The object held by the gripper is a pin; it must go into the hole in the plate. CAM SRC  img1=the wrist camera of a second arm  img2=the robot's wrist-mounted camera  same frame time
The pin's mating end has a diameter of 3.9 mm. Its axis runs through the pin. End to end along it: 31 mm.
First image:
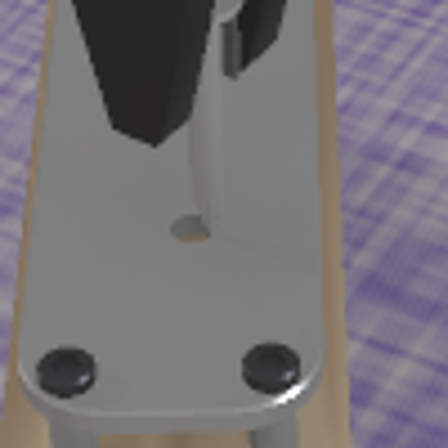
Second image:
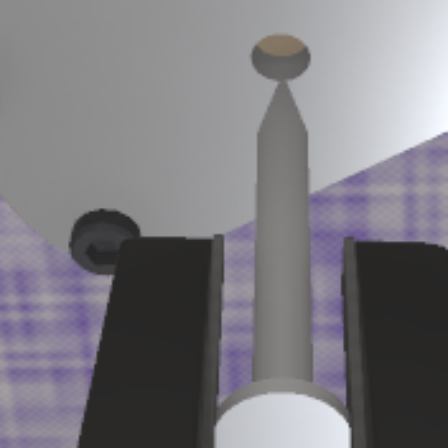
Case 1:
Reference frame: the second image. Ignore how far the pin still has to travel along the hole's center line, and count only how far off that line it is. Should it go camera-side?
Yes.

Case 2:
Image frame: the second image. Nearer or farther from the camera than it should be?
farther

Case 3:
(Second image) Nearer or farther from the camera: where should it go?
nearer
